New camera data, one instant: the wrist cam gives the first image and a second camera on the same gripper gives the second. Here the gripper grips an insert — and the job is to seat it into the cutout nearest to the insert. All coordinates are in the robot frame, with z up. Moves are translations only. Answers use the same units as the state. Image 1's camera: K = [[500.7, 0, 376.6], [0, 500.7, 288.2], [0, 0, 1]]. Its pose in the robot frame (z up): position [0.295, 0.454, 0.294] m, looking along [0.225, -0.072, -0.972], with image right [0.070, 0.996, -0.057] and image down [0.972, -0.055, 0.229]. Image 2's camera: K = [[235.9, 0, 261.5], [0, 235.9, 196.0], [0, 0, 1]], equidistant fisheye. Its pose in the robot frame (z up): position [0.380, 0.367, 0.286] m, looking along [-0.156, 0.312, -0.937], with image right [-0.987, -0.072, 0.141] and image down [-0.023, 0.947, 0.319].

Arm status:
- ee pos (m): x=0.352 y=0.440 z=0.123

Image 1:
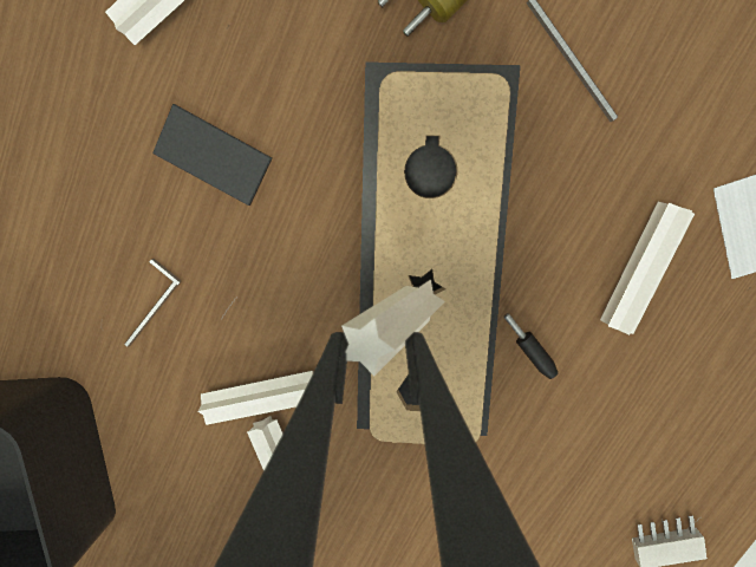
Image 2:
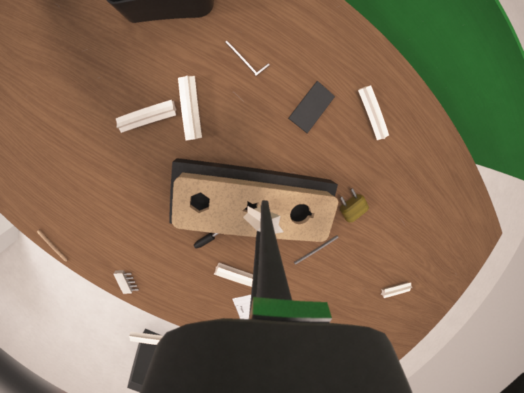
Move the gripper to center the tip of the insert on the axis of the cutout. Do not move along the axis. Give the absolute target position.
x=0.351 y=0.441 z=0.123
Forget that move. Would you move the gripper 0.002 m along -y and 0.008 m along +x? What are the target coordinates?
x=0.360 y=0.438 z=0.123
